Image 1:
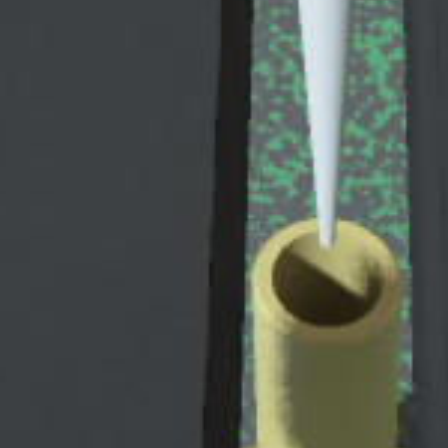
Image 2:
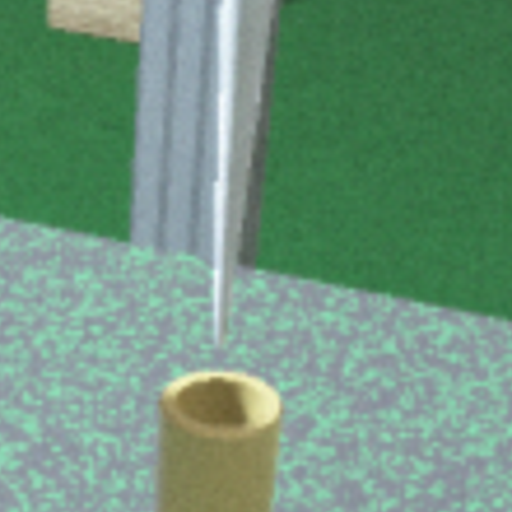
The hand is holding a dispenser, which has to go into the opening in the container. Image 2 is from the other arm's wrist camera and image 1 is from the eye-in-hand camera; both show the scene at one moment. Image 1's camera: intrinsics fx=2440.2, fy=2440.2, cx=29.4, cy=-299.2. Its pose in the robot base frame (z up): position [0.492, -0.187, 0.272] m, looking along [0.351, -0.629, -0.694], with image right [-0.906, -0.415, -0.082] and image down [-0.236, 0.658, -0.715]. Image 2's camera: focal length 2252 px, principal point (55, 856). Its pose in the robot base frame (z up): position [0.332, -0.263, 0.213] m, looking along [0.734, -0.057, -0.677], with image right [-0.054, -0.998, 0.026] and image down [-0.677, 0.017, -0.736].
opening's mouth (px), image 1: (327, 278)
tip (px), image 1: (327, 241)
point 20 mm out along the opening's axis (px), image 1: (327, 136)
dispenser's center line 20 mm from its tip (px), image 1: (327, 92)
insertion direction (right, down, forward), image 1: [0.08, 0.72, 0.69]
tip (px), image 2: (219, 343)
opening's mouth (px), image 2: (221, 401)
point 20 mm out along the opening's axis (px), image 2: (237, 217)
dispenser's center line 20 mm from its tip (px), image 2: (235, 151)
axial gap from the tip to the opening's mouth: 6.8 mm
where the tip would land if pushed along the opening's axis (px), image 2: (214, 403)
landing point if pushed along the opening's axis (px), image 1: (327, 286)
